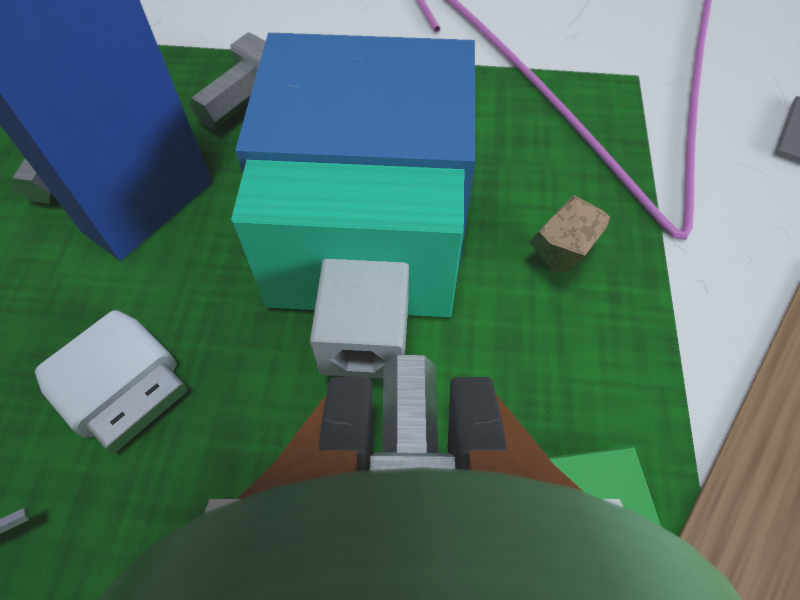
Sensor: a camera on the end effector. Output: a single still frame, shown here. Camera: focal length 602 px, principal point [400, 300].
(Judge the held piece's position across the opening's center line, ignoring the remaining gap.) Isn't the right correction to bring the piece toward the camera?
No
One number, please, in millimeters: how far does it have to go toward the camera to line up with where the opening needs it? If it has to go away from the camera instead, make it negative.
-2.0 mm
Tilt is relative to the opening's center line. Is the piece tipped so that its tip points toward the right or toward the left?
Its tip points toward the left.
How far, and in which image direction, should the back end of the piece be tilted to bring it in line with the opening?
4° to the left
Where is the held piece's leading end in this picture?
[409, 364]
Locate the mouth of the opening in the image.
[358, 361]
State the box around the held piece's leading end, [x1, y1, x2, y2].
[385, 354, 434, 374]
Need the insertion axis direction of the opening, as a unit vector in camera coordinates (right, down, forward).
[0.06, -0.86, 0.51]
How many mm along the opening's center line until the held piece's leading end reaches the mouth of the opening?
0.7 mm
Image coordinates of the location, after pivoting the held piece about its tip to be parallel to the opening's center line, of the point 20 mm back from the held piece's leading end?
[404, 450]
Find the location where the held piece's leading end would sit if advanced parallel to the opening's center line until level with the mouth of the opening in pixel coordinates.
[409, 362]
